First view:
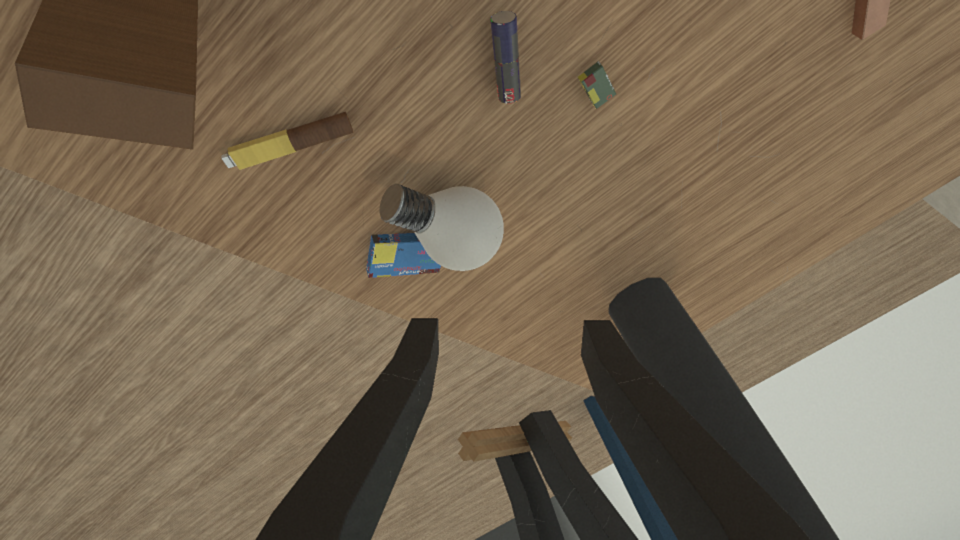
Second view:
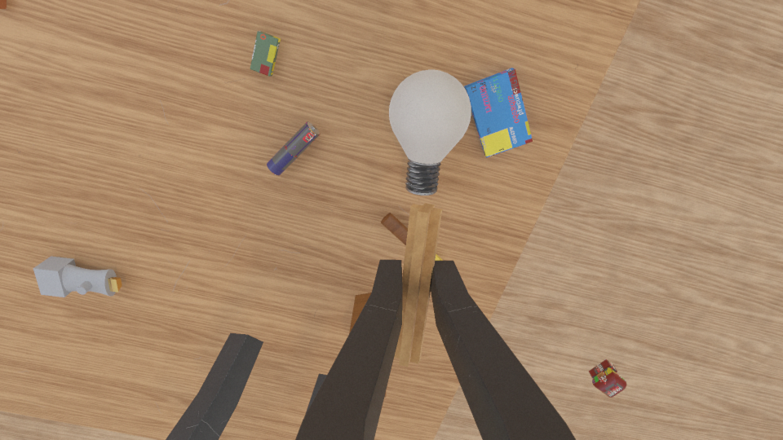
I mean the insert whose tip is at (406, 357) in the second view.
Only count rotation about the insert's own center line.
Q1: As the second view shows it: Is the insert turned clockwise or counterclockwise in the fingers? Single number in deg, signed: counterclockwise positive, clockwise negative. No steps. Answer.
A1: -17
